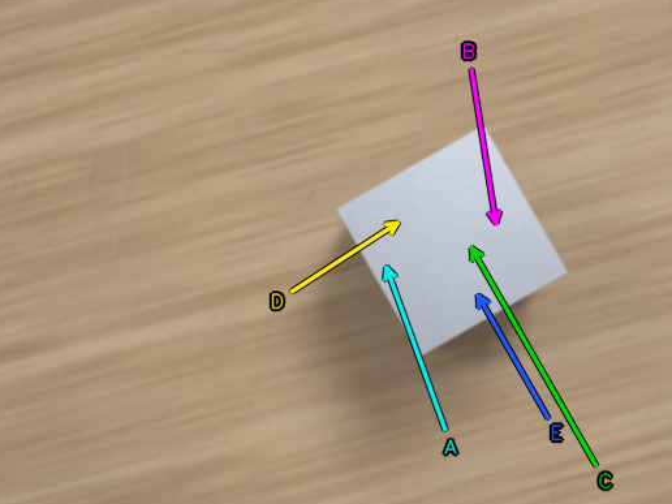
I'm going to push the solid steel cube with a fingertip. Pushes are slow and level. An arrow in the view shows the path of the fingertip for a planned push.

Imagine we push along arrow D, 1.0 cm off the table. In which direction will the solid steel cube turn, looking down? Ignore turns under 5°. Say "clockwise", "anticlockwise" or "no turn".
clockwise
